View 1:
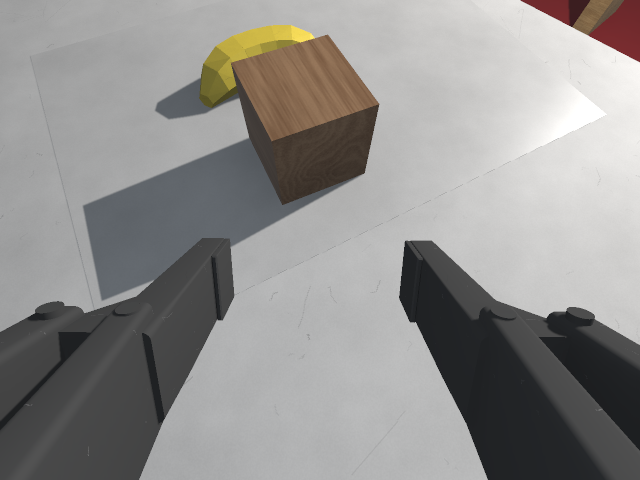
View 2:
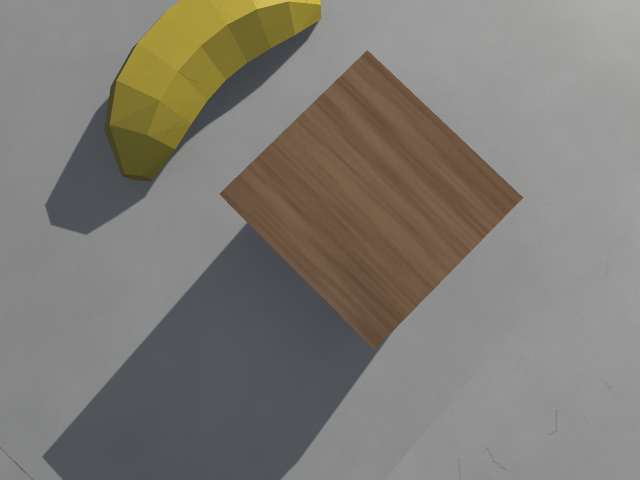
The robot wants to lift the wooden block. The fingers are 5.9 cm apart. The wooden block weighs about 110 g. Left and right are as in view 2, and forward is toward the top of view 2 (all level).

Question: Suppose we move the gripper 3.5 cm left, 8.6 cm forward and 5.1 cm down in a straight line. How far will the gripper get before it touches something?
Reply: About 9.4 cm
